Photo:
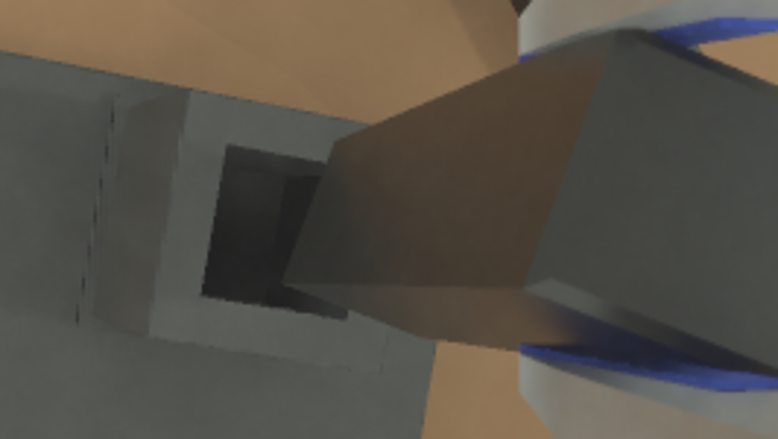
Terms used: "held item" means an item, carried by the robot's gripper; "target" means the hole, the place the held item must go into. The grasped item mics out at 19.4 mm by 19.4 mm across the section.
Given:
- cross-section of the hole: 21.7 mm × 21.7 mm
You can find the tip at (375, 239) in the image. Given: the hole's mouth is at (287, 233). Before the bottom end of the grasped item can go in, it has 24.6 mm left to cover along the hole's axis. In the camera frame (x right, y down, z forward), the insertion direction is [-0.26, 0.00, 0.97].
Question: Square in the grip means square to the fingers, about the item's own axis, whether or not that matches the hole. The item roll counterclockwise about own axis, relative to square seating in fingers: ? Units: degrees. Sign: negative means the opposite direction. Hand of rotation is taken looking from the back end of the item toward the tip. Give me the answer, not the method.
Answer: -21
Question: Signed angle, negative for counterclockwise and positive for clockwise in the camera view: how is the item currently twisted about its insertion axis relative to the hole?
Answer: 11°
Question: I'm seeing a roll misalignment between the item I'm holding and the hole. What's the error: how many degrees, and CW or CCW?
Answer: 11° CW
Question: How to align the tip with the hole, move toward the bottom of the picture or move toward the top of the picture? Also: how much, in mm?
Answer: 0 mm
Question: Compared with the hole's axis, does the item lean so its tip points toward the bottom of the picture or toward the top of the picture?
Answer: Down
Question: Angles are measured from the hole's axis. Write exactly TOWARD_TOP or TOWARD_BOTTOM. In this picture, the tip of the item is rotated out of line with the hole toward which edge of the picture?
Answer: TOWARD_BOTTOM
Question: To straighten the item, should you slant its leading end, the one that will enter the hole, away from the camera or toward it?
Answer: toward
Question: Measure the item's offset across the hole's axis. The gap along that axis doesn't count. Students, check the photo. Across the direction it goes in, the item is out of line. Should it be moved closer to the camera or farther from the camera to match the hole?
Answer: Closer
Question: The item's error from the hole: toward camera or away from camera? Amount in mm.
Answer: Away from camera, 5 mm.
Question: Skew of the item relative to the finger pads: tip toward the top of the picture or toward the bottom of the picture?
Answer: Down
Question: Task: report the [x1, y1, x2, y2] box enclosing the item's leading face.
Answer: [291, 153, 459, 325]
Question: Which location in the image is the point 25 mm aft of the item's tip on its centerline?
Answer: (420, 235)
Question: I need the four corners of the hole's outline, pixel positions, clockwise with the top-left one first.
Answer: (226, 143), (371, 171), (346, 321), (200, 296)
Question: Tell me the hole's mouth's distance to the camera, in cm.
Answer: 24.7 cm
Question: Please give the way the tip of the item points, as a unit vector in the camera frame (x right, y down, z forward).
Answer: [-0.15, 0.04, 0.99]
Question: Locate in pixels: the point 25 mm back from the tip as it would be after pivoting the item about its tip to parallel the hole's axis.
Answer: (443, 243)
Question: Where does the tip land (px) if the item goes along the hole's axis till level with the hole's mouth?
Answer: (322, 236)
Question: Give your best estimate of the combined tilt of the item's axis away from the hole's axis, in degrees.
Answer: 7°
